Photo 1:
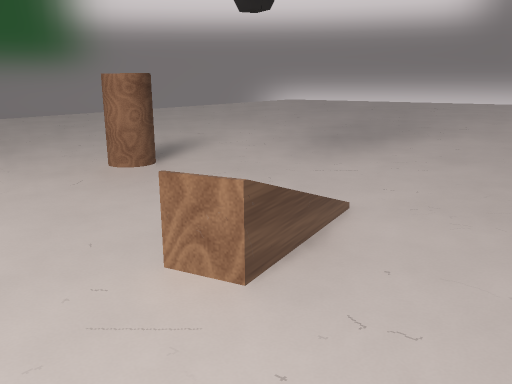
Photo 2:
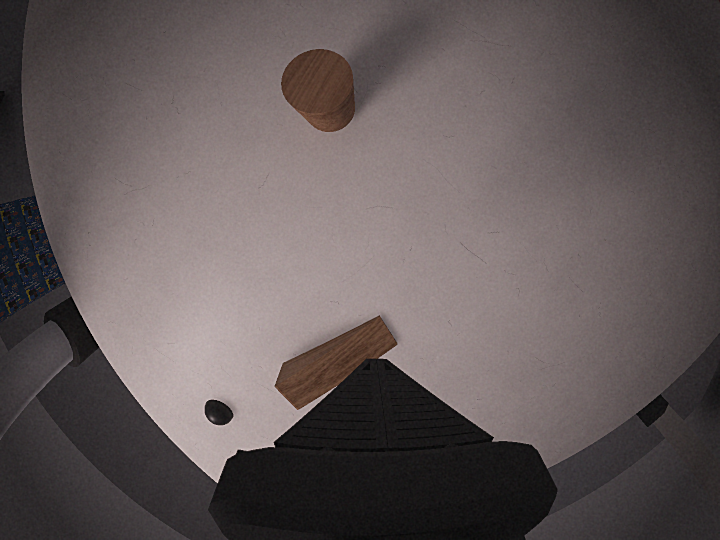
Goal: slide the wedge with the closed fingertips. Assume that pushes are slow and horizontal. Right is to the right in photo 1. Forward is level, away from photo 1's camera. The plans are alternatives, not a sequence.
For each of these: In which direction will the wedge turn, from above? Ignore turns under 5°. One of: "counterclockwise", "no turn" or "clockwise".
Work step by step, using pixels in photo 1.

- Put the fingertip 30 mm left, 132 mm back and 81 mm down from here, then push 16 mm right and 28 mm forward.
Center of mass: [256, 214]
Path: [146, 260] to [213, 228]
The line of the push goes through the center of mass.
That leaves almost no lever to turn it.
Answer: no turn

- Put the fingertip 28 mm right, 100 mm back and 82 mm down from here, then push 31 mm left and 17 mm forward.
Center of mass: [256, 214]
Path: [338, 227] to [246, 213]
Looking along the push, its line passes 7 mm left of the center of mass.
Pushing on the left turns it clockwise.
Answer: clockwise

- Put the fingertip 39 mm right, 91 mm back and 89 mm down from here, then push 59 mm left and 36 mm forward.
Center of mass: [256, 214]
Path: [364, 238] to [210, 212]
Looking along the push, its line passes 9 mm right of the center of mass.
Pushing on the right turns it counterclockwise.
Answer: counterclockwise

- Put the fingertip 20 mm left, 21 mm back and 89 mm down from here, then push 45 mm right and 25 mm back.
Center of mass: [256, 214]
Path: [217, 193] to [312, 205]
Looking along the push, its line passes 40 mm left of the center of mass.
Pushing on the left turns it clockwise.
Answer: clockwise

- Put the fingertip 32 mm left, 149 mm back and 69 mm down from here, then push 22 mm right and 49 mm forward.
Center of mass: [256, 214]
Path: [117, 242] to [225, 192]
The line of the push goes through the center of mass.
That leaves almost no lever to turn it.
Answer: no turn
